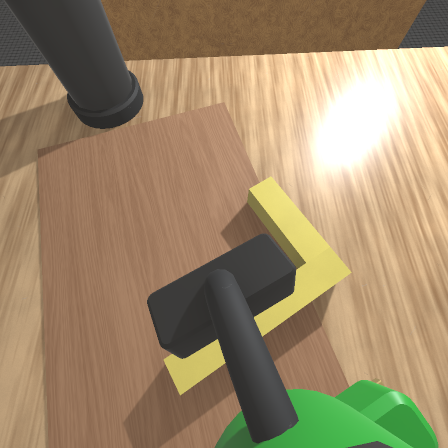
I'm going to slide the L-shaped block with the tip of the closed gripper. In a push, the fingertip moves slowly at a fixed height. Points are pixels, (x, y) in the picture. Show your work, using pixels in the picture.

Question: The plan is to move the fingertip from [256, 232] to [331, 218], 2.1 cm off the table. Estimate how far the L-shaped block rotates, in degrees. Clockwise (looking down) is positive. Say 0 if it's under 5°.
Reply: Center of mass: [269, 279]
Looking along the push, its line passes 4.4 cm left of the center of mass.
Pushing on the left turns it clockwise.
Answer: 28
